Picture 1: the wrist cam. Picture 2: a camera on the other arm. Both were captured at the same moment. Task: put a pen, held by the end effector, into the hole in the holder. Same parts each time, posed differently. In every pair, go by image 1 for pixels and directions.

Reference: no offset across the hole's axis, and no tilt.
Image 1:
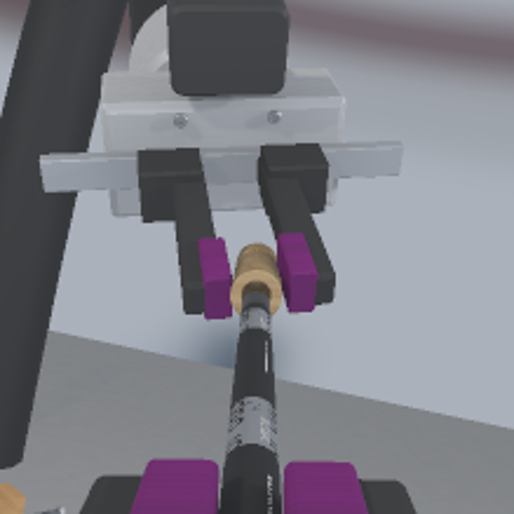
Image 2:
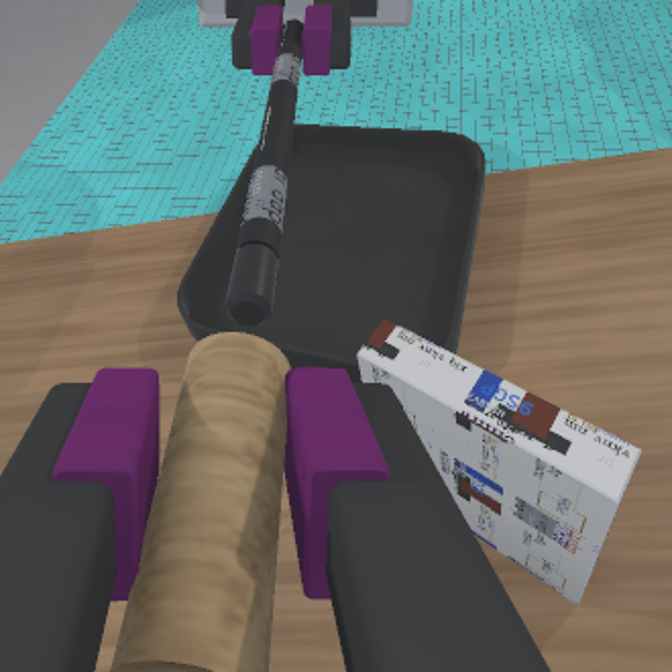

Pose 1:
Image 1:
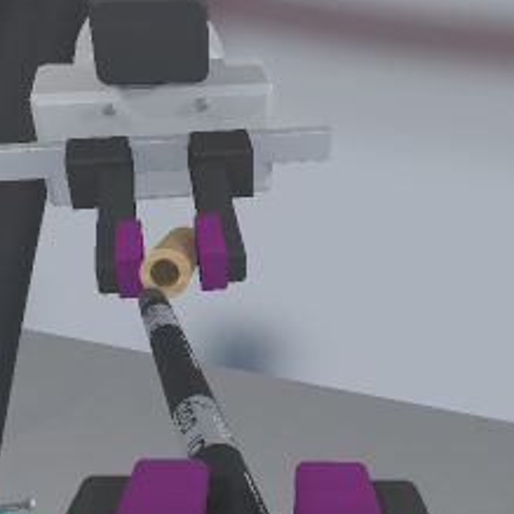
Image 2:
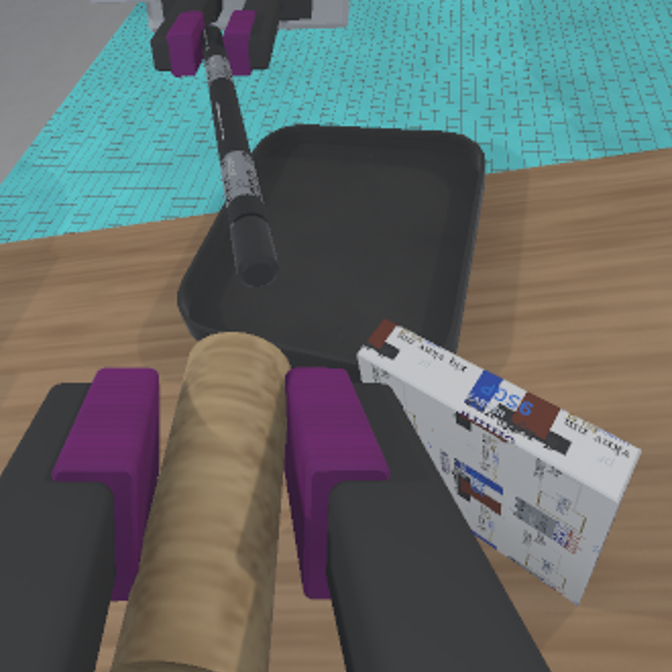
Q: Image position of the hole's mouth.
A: (164, 273)

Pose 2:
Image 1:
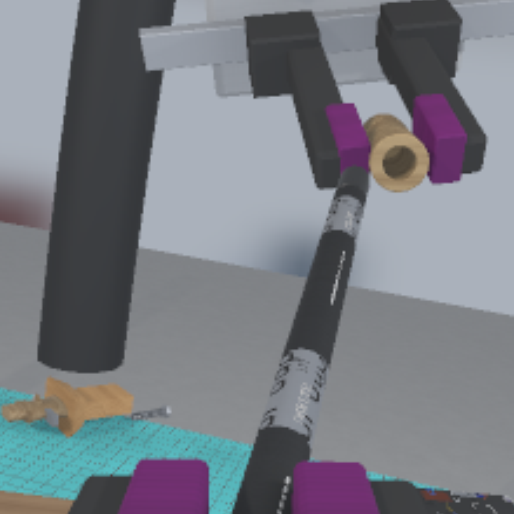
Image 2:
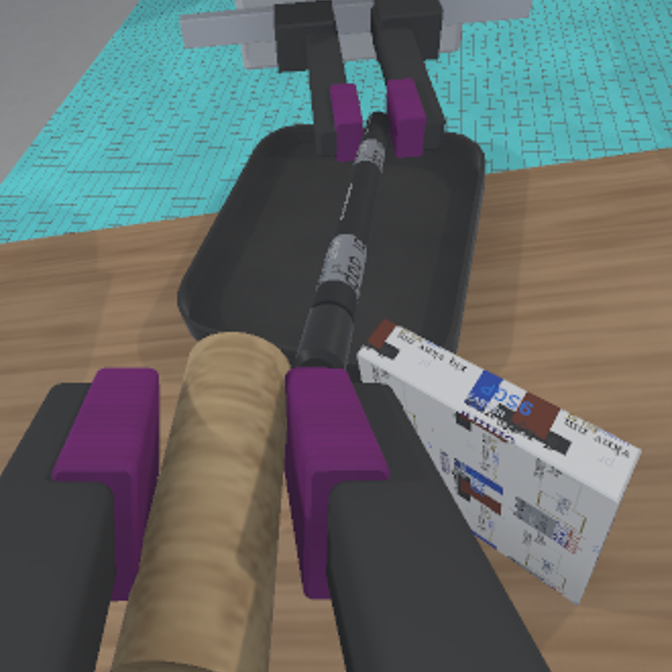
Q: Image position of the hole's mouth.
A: (399, 163)

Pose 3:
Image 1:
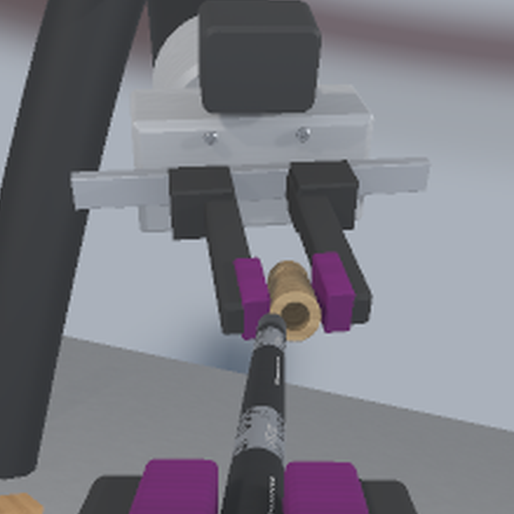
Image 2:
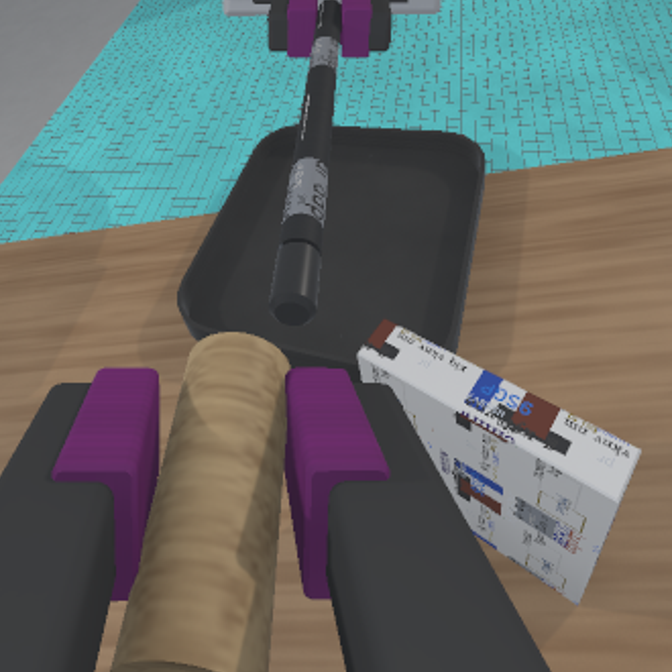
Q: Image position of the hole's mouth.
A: (295, 317)

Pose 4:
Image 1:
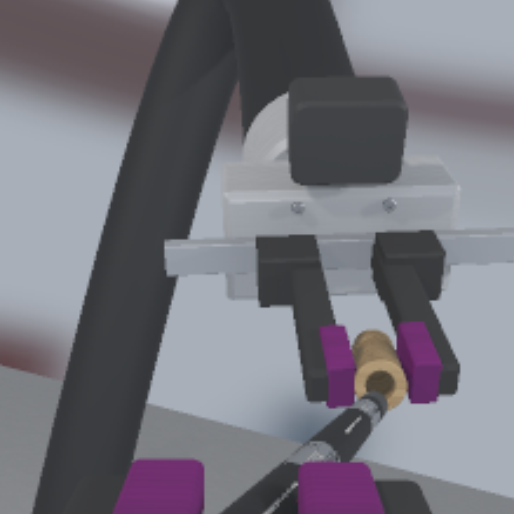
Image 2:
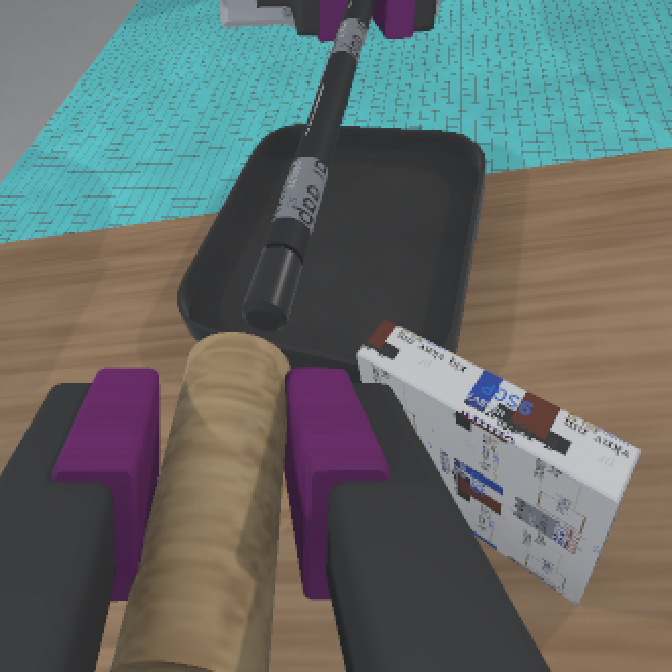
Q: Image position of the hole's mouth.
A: (380, 386)
